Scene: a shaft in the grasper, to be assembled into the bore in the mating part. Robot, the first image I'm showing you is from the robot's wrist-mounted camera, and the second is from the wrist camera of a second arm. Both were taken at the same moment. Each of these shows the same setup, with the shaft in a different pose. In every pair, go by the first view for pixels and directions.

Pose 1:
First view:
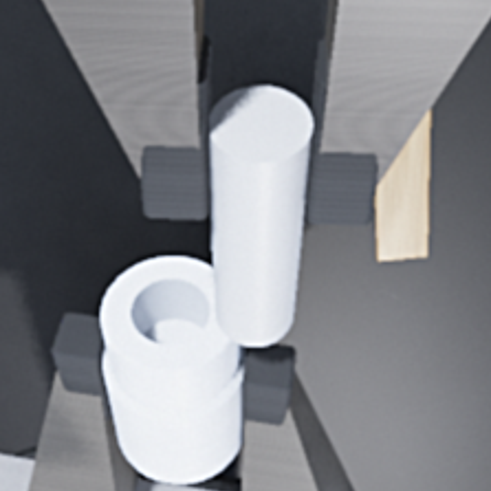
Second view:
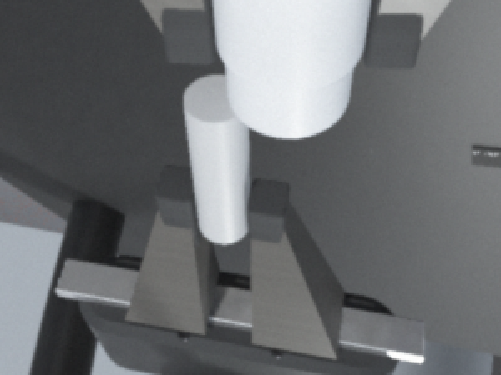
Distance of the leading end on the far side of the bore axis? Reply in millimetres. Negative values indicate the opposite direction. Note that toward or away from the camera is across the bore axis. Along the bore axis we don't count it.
-3

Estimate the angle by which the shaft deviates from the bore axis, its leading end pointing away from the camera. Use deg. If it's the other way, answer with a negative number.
3
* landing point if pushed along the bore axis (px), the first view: (253, 322)

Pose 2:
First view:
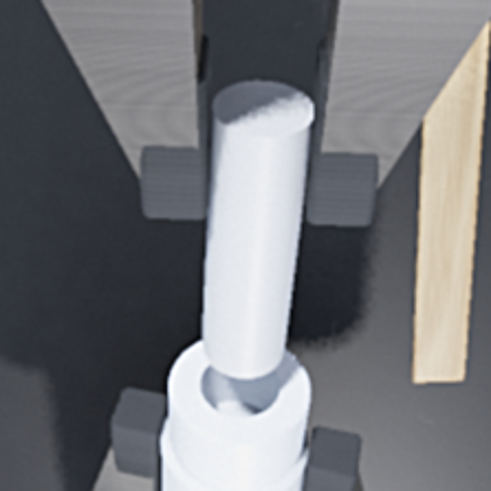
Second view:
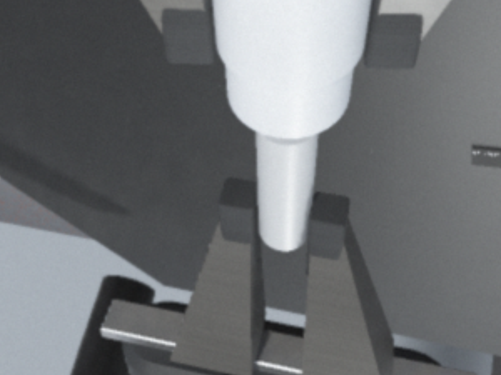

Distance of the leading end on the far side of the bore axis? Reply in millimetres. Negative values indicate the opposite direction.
0

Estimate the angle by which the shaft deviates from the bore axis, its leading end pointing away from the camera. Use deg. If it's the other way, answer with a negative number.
0
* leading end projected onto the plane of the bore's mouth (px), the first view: (240, 384)

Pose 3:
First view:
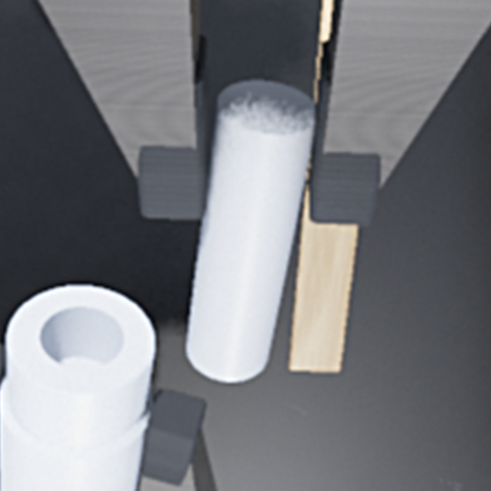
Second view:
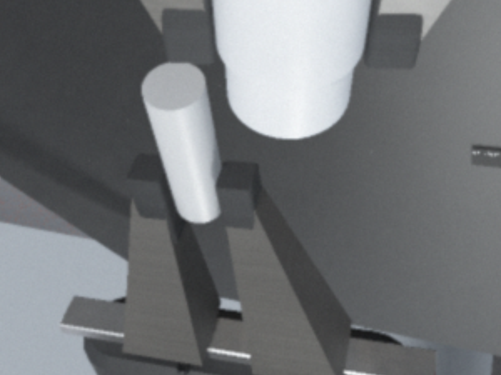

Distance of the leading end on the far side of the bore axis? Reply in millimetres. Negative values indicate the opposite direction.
-1

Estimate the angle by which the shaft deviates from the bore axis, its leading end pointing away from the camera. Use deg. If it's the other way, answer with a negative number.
-1
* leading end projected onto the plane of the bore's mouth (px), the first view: (224, 361)
